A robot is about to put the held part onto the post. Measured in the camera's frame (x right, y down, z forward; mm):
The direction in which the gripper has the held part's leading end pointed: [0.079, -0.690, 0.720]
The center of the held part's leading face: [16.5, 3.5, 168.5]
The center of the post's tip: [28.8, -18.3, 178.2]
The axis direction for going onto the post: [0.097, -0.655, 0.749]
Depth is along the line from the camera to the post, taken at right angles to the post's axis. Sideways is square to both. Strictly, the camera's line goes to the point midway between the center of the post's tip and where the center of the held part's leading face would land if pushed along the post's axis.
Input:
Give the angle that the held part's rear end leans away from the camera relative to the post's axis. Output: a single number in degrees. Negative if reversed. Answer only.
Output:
3
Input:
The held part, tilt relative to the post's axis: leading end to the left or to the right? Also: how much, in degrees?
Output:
1° left
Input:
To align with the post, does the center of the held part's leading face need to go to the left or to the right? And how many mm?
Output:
11.0 mm right
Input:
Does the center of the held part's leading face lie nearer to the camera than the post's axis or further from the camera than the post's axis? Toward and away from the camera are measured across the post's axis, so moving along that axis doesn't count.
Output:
Further
